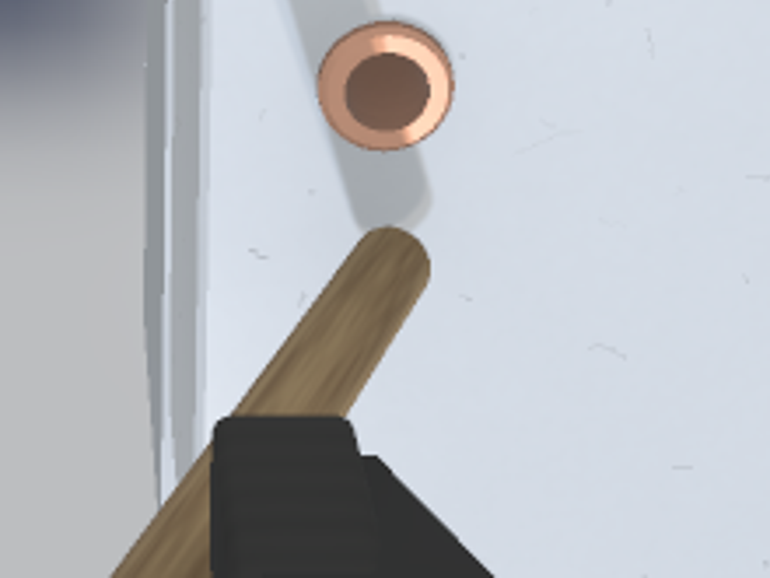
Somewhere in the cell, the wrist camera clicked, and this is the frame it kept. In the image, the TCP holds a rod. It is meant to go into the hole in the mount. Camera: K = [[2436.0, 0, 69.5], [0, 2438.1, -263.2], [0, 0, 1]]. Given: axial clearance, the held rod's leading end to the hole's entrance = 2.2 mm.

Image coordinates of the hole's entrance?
(387, 92)
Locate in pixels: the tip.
(391, 265)
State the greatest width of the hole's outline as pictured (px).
86 px
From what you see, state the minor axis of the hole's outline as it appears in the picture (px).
78 px
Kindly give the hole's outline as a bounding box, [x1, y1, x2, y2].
[344, 52, 430, 131]
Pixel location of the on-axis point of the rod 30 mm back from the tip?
(242, 484)
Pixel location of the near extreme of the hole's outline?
(376, 54)
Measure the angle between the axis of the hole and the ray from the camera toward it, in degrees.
25.4°
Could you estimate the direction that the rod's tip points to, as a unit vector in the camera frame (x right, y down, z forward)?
[0.34, -0.11, 0.94]
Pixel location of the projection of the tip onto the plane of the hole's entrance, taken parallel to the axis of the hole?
(386, 245)
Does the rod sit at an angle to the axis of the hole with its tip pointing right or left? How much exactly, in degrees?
right, 16.4°
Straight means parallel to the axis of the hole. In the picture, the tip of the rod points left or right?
right
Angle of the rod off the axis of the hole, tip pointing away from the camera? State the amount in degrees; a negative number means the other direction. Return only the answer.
14.8
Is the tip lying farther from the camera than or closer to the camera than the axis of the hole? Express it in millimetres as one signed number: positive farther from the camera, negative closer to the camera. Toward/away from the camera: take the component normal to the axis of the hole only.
8.8
